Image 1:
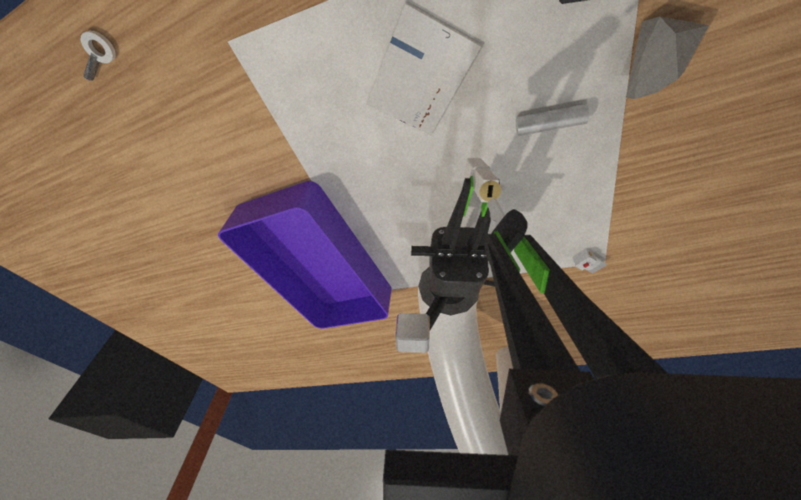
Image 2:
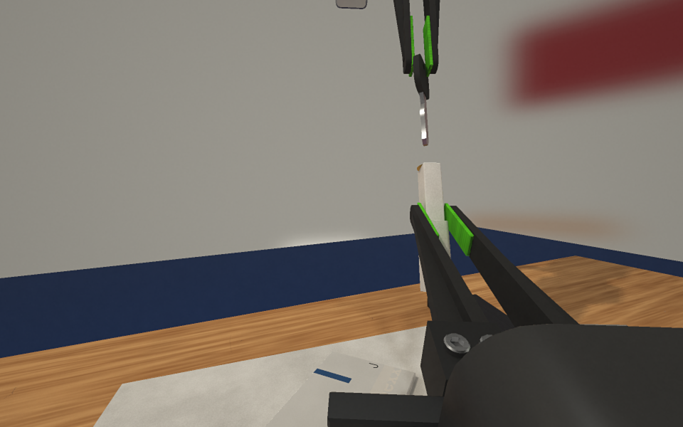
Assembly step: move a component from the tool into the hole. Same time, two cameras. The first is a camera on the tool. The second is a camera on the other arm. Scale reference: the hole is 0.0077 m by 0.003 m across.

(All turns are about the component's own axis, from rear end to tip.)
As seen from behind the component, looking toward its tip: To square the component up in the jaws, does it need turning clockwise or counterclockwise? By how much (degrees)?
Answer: counterclockwise, 28°
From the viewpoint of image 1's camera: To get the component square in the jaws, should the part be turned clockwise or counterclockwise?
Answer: counterclockwise
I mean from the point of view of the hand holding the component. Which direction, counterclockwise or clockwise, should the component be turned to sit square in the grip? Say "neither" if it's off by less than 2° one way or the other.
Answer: counterclockwise
